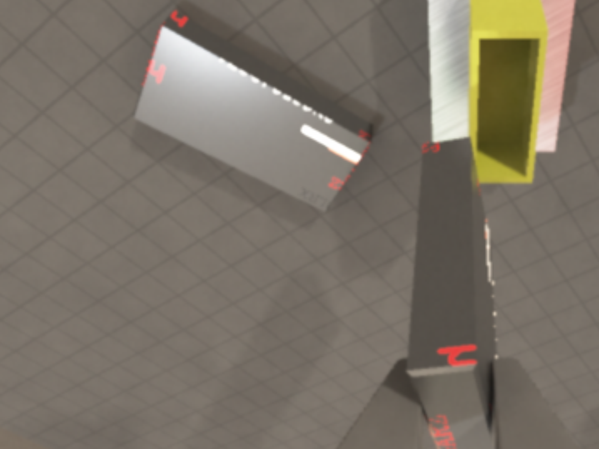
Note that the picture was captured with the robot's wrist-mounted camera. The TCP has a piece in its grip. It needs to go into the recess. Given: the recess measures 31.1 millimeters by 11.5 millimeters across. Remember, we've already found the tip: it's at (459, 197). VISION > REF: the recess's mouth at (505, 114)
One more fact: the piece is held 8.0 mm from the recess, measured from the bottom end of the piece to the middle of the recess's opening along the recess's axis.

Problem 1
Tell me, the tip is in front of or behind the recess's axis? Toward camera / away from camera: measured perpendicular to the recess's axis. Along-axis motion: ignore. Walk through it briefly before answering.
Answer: Tip at (459, 197), recess at (505, 114)
Gap along the axis ≈ 8.0 mm
Pushed straight in, it lands at (459, 175)
Its miss has a component of 58.6 px away from the viewer
Scale that way ≈ 4.08 px/mm
Offset = 58.6 / 4.08 = 14.4 mm
Answer: Behind
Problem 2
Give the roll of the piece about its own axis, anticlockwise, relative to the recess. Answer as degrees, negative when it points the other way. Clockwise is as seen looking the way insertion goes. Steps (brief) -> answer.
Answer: Across its tip, its midline runs from (440, 200) to (478, 194)
Matched to the recess, that would run from (440, 197) to (478, 197)
So it's rolled about 10° anticlockwise
Answer: 10
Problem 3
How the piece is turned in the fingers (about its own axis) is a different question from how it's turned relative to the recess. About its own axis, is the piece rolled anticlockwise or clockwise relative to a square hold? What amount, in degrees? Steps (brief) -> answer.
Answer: Across its tip, its midline runs from (440, 200) to (478, 194)
Square in the fingers, that would run from (440, 197) to (478, 197)
So it's rolled about 10° anticlockwise
Answer: Anticlockwise, 10°
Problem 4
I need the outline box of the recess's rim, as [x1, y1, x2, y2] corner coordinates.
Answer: [475, 38, 540, 177]
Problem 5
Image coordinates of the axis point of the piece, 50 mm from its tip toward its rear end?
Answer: (459, 387)
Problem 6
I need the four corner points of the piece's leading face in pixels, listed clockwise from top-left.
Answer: (426, 144), (468, 137), (487, 243), (452, 248)
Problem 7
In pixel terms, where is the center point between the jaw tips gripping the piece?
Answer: (458, 366)
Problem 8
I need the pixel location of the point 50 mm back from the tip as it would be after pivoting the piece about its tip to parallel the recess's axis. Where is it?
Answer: (460, 387)
